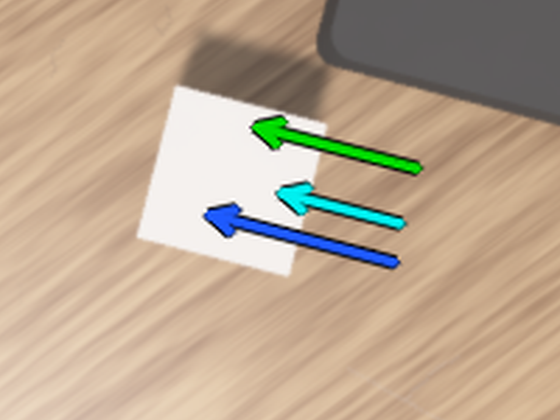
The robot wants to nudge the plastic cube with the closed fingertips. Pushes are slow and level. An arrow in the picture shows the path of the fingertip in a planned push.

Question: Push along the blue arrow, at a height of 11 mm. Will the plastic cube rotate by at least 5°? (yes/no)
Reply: yes
